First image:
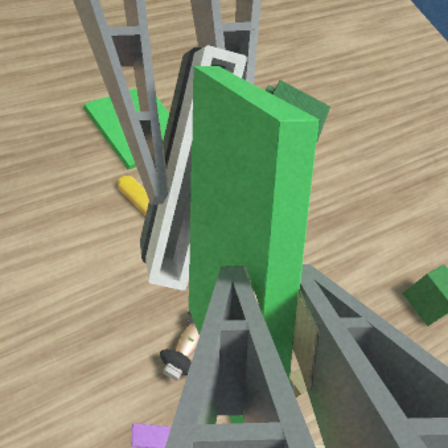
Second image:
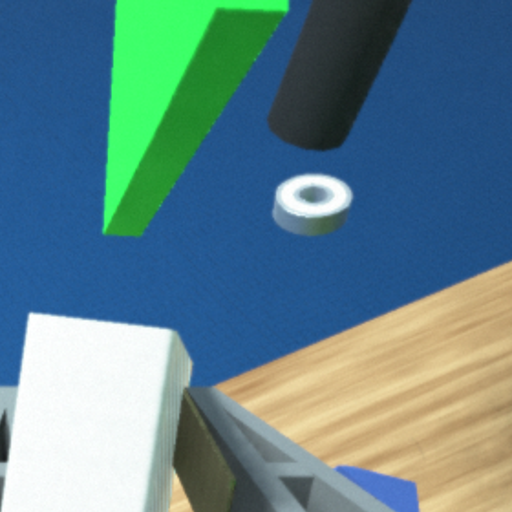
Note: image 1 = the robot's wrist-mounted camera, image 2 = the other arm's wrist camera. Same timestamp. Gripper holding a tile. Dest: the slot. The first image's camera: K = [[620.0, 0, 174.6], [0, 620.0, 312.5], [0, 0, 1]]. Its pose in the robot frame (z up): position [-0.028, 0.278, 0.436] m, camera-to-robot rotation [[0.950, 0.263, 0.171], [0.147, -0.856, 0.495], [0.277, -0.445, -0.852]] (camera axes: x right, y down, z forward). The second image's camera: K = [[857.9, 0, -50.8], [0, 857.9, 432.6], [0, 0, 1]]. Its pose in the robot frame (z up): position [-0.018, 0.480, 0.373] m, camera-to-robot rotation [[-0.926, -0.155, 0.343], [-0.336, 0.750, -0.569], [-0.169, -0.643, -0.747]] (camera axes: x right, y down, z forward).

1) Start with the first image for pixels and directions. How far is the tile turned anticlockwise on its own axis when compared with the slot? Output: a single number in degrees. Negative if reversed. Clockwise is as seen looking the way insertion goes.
14.3
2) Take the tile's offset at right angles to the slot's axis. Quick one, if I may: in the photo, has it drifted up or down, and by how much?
Down, 2.7 mm
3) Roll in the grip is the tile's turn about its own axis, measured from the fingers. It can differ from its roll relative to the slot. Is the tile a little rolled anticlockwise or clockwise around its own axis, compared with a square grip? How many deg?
Clockwise, 0.8 degrees
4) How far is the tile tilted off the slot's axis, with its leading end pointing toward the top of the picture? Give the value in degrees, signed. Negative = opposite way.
8.1
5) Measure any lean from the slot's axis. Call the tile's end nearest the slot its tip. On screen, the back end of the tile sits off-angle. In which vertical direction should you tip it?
Up
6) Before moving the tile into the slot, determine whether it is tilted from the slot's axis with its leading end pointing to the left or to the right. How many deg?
Left, 4.2 degrees
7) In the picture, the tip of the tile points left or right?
left
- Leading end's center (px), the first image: (201, 197)
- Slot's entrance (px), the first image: (195, 175)
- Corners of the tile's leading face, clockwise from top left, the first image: (193, 65), (217, 65), (208, 305), (188, 307)
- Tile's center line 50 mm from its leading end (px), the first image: (250, 273)
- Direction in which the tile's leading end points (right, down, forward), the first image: [-0.15, -0.46, 0.87]
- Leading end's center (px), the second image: (167, 158)
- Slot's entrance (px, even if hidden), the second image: (135, 346)
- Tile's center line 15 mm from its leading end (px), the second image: (173, 39)
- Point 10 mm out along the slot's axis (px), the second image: (148, 263)
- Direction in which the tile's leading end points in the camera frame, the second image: [-0.07, 1.00, -0.06]
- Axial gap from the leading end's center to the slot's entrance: 23.3 mm
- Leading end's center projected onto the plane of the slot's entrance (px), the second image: (137, 347)
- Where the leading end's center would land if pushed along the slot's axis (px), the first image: (192, 184)
